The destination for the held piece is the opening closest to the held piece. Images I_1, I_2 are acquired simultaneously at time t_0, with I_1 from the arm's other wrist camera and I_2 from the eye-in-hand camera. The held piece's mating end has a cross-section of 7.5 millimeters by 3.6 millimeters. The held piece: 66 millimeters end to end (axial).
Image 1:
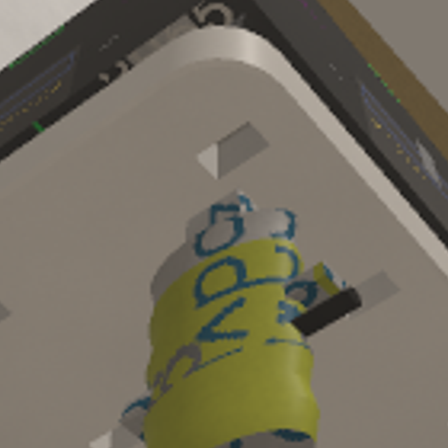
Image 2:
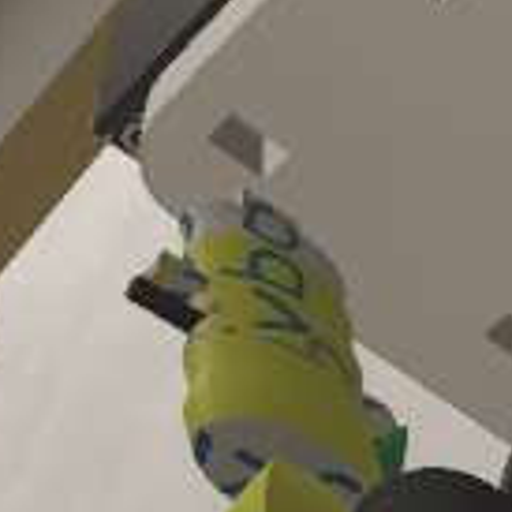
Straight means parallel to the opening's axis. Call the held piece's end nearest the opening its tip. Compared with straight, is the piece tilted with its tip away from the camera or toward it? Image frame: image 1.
It's tilted with its tip toward the camera.
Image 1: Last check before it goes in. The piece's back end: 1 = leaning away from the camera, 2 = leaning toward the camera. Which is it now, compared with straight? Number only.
1
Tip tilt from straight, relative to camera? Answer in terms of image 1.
4° toward the camera.
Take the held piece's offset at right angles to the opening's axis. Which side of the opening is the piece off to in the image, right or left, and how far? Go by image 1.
Left, 1 mm
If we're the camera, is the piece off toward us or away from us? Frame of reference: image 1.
away from us
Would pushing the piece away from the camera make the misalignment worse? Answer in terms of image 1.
Yes
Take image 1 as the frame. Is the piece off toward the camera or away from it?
away
